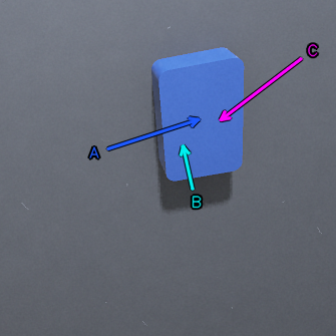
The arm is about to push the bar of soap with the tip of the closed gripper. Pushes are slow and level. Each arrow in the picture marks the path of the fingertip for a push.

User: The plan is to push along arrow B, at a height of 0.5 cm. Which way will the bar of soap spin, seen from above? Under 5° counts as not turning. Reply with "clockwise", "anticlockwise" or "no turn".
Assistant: clockwise
